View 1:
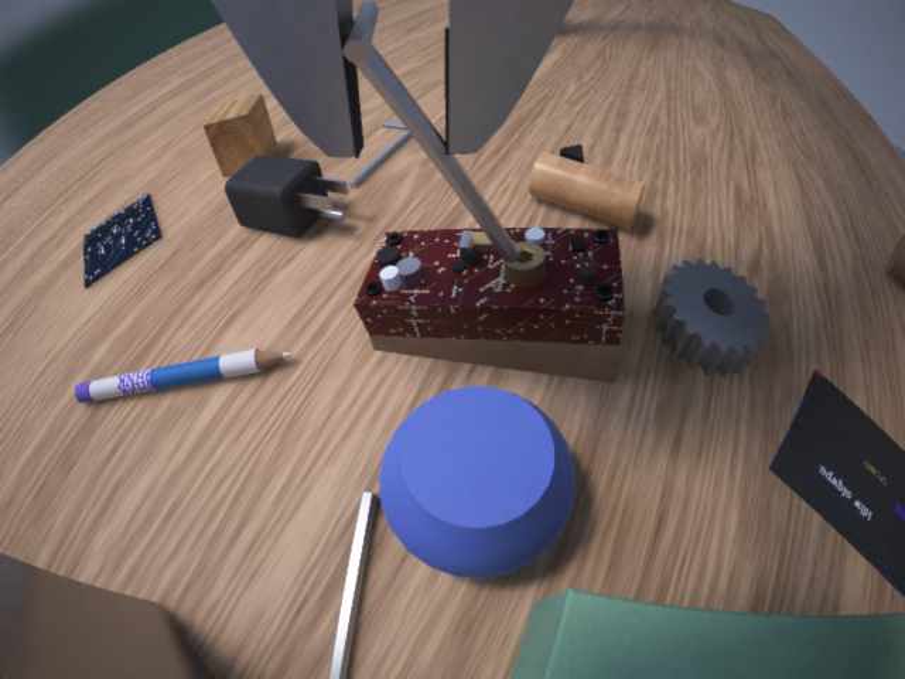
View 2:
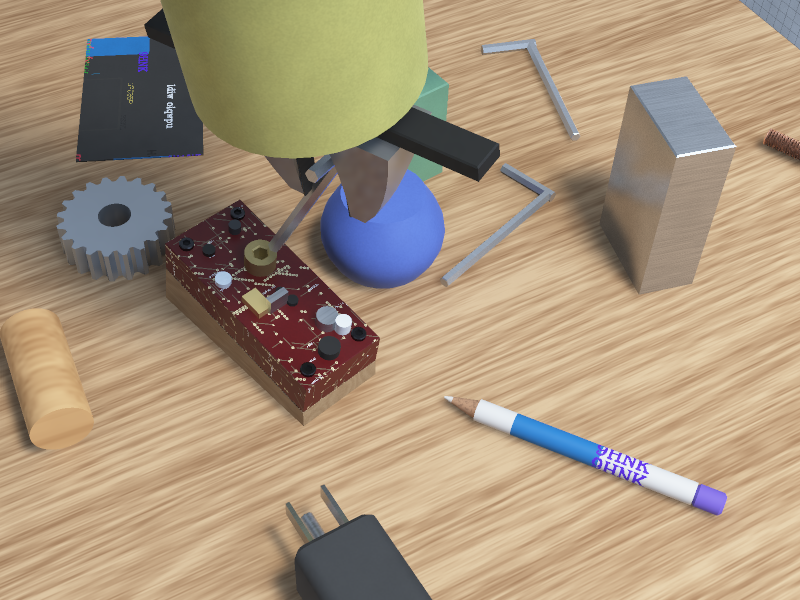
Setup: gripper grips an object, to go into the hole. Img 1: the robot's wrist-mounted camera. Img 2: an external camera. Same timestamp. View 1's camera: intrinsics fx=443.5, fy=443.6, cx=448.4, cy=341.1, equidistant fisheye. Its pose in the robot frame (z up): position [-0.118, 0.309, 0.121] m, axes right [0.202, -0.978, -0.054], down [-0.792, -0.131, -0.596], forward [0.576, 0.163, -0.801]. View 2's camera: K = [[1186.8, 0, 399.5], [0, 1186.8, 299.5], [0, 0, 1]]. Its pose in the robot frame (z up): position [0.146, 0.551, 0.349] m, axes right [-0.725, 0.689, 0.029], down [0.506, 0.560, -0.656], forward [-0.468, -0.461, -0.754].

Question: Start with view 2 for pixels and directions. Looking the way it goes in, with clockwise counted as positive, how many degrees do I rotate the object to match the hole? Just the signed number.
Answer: +12.4
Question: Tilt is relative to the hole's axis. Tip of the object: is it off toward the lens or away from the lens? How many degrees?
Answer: Away from the lens, 3.5°
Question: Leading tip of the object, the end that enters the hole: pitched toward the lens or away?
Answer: Away
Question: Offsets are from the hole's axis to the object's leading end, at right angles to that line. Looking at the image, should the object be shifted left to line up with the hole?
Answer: Yes
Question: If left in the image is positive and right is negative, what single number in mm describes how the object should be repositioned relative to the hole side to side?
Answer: +4.5 mm
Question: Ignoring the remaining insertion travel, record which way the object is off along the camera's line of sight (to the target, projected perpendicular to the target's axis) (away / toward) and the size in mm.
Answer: Away, 0.7 mm
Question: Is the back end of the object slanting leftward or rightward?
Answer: It slants rightward.
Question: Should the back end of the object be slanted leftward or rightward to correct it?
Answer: It should be slanted leftward.
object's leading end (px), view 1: [512, 257]
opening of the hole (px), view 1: [523, 255]
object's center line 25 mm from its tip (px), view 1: [470, 196]
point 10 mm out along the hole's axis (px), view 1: [520, 227]
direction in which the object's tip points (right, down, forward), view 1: [0.48, 0.42, 0.77]
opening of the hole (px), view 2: [260, 252]
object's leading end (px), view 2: [273, 247]
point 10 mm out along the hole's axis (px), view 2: [261, 235]
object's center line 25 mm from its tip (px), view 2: [301, 210]
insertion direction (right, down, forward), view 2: [-0.13, 0.57, 0.81]
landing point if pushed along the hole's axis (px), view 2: [273, 251]
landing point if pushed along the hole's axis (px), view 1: [513, 264]
